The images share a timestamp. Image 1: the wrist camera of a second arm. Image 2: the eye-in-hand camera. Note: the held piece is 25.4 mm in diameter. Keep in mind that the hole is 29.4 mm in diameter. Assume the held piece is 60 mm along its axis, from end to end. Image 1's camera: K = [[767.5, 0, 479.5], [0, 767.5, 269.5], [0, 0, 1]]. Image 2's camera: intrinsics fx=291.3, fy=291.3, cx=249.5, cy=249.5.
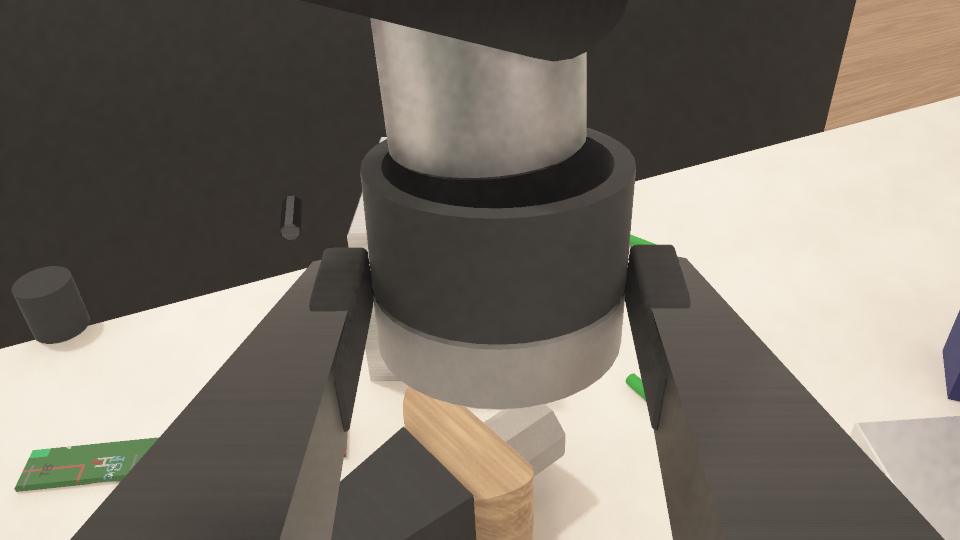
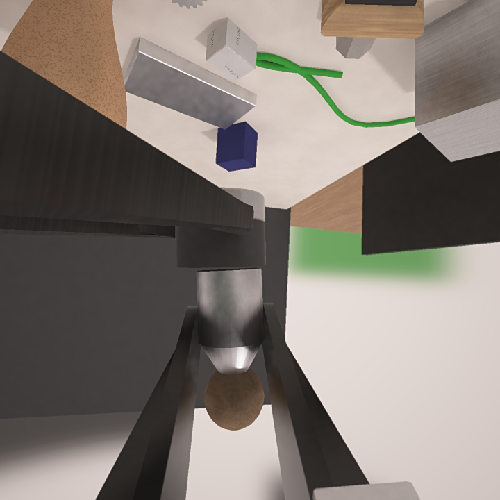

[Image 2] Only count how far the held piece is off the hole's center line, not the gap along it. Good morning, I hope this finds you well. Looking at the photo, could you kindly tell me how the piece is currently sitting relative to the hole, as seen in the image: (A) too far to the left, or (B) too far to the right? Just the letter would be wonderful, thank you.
B
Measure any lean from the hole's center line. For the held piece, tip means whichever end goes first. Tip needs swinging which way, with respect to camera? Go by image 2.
Toward the camera.
